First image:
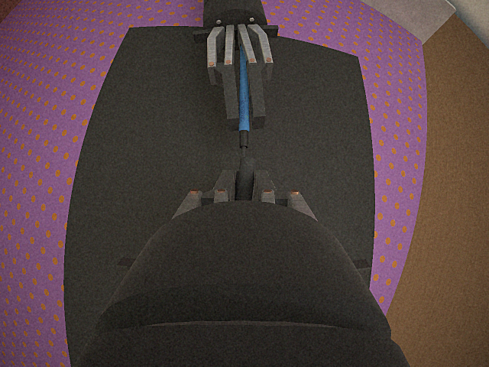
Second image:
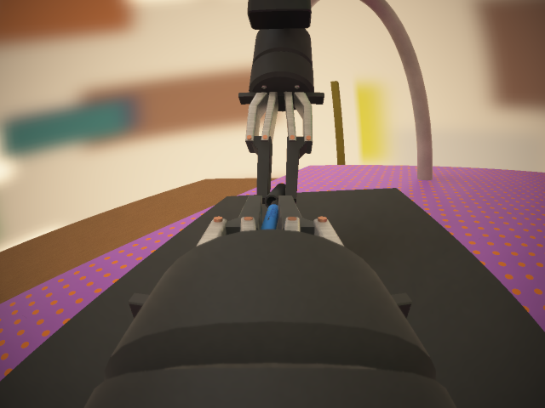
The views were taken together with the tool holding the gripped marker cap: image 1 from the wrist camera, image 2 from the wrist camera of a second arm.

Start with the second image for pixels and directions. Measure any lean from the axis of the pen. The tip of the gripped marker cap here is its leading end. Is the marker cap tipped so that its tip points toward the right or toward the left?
Its tip points toward the left.
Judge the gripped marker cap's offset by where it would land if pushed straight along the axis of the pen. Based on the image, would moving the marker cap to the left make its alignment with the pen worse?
Yes
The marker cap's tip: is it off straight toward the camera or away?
Away, by 1.9°.
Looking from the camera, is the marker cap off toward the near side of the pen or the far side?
Far side
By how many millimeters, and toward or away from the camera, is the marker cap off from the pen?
2.0 mm away from the camera.
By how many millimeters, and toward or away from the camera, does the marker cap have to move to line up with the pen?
2.0 mm toward the camera.
